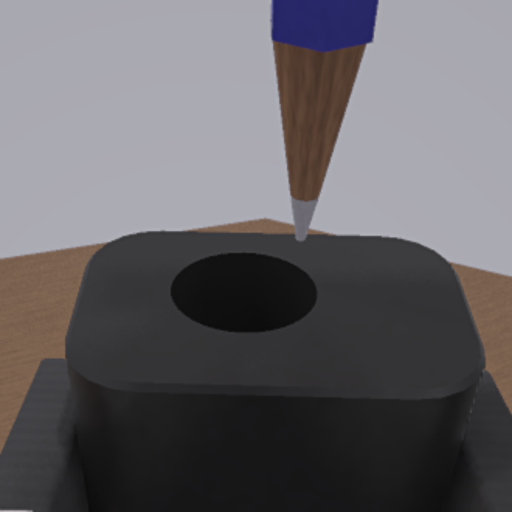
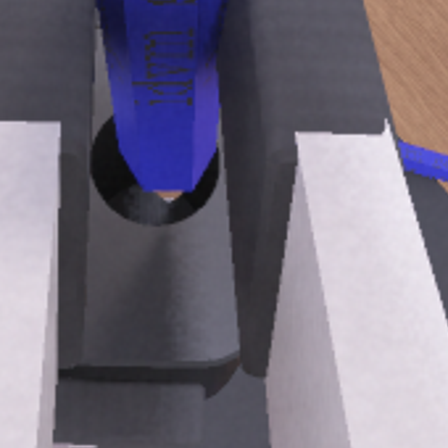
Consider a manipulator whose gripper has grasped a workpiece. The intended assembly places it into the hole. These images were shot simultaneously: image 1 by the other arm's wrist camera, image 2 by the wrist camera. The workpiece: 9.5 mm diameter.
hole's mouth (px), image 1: (243, 290)
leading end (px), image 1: (300, 238)
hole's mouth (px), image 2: (155, 161)
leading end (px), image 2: (169, 197)
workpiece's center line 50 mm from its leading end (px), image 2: (163, 44)
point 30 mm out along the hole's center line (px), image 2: (162, 80)
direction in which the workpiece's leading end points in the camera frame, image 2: [0.10, 0.38, 0.92]
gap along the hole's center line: 5.3 mm
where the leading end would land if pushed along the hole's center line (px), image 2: (167, 208)
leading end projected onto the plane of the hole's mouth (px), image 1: (296, 283)
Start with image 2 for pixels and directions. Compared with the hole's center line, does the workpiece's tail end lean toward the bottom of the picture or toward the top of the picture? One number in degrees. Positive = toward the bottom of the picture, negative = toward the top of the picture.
-0.2
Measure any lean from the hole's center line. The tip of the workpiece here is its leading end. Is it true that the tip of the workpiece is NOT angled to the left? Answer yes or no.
yes
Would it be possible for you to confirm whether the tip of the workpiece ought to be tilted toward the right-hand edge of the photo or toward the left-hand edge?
It ought to be tilted toward the left-hand edge.
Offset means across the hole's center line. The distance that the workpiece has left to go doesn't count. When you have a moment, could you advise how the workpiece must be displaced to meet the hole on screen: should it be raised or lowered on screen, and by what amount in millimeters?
Raised, 5.6 mm
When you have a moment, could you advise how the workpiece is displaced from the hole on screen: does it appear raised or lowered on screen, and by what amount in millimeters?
Lowered, 5.6 mm
